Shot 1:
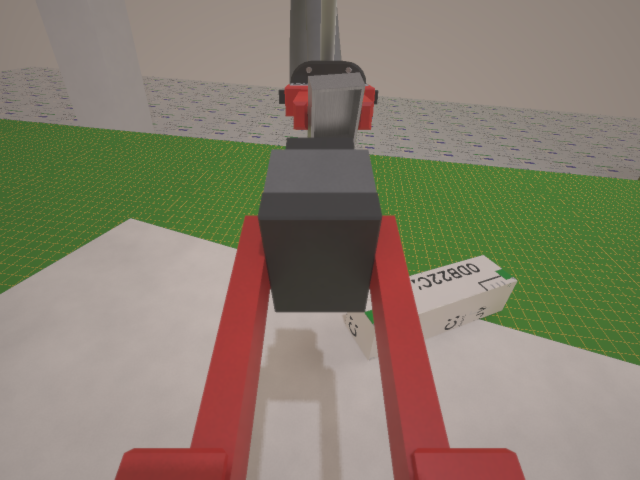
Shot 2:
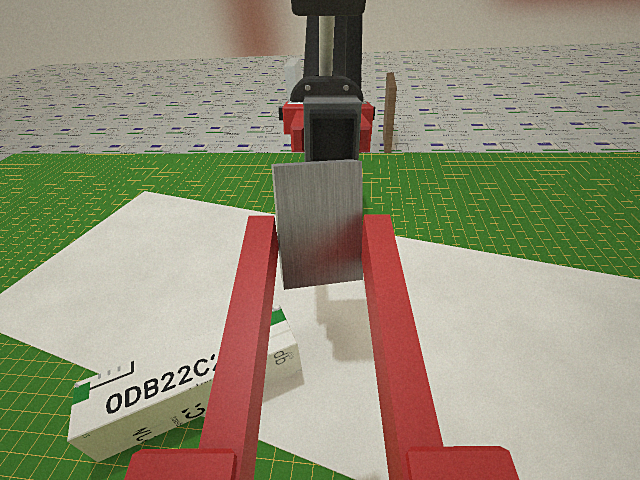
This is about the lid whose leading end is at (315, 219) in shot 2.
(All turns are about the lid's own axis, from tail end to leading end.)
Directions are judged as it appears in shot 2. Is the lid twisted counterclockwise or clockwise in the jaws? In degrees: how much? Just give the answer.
2 degrees counterclockwise
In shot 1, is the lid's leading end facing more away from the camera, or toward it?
toward
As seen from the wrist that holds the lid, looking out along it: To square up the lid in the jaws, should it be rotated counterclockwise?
no
